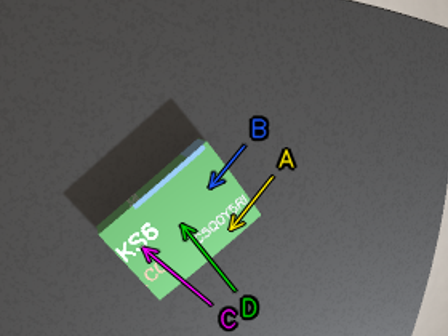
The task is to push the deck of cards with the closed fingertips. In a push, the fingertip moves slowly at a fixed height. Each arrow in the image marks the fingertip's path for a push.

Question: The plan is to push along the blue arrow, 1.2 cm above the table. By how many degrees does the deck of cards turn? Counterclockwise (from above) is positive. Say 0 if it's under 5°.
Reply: 0
